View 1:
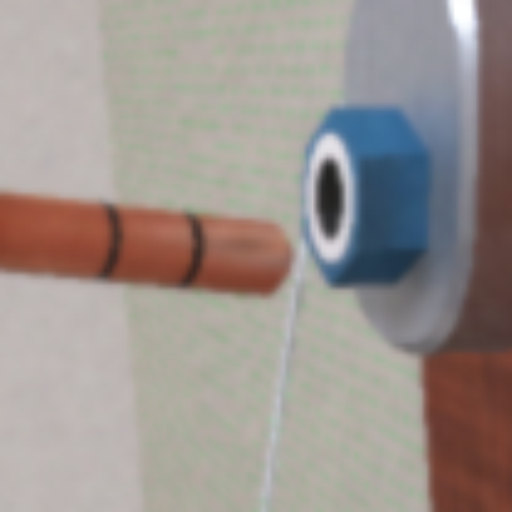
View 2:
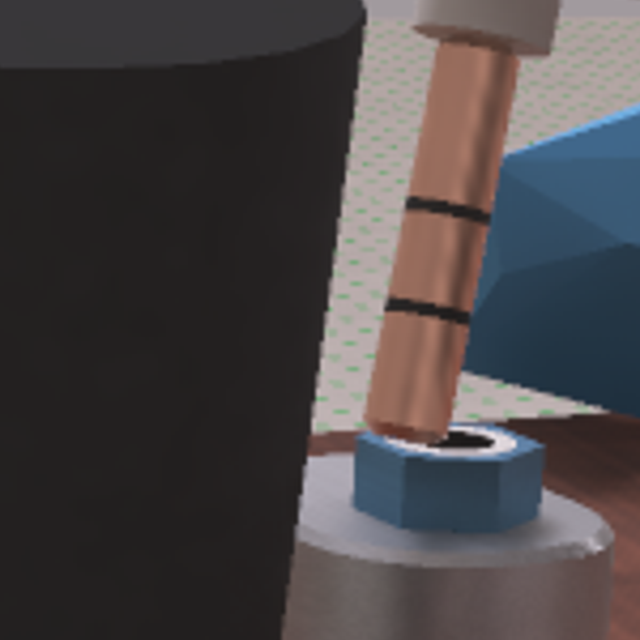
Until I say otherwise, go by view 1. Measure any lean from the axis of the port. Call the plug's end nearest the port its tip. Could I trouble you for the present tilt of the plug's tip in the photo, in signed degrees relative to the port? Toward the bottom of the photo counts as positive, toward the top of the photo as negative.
+7°
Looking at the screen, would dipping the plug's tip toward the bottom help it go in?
No
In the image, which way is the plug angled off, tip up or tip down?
Tip down
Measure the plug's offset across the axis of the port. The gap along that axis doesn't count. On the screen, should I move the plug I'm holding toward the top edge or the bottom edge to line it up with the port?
top
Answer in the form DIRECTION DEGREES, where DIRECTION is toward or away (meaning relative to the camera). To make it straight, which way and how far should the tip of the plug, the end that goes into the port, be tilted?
toward 15
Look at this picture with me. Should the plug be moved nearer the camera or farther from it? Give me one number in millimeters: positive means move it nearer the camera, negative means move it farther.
+8 mm
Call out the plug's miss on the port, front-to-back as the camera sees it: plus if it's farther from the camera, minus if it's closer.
+8 mm
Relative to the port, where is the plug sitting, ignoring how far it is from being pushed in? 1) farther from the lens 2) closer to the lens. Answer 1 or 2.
1
